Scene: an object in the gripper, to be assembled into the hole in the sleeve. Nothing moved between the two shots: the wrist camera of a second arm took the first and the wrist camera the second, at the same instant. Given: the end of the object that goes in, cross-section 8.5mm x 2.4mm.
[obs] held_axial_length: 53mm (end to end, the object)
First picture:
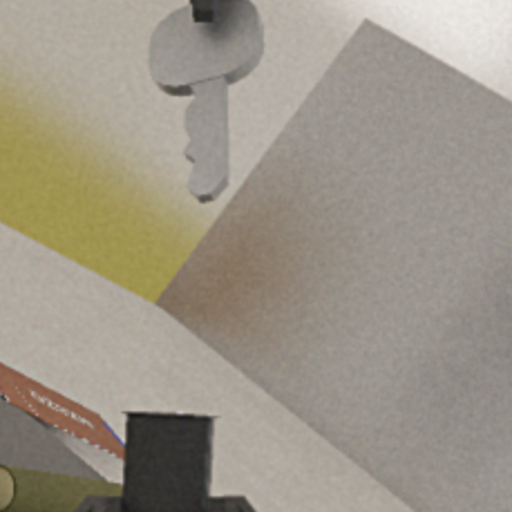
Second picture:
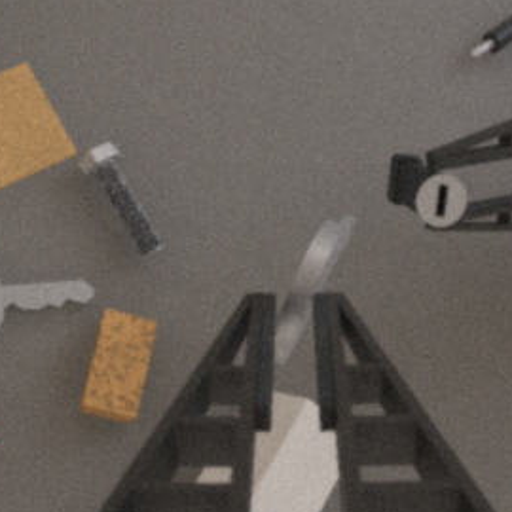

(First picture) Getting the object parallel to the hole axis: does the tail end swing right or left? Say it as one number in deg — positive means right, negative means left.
1.5
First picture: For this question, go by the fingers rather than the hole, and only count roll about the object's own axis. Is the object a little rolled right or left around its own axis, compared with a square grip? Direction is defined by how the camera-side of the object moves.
left
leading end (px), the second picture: [346, 230]
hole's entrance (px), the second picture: [441, 200]
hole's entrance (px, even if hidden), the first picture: [171, 415]
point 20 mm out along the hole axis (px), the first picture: [177, 278]
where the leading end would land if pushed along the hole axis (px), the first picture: [195, 427]
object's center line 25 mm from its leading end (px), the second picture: [323, 264]
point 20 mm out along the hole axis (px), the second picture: [469, 216]
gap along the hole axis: 41.9 mm
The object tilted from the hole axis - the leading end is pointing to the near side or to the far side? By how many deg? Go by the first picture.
near side, 23.7 degrees
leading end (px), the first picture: [205, 198]
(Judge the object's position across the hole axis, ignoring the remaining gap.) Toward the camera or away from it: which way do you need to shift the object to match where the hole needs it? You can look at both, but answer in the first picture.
Toward
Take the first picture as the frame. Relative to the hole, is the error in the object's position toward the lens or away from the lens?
Away from the lens
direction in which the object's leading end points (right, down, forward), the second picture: [0.22, -0.21, 0.95]
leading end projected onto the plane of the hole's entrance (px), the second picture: [306, 193]
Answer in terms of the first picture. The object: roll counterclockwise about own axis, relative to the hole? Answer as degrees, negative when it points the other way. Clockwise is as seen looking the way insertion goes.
-15.7
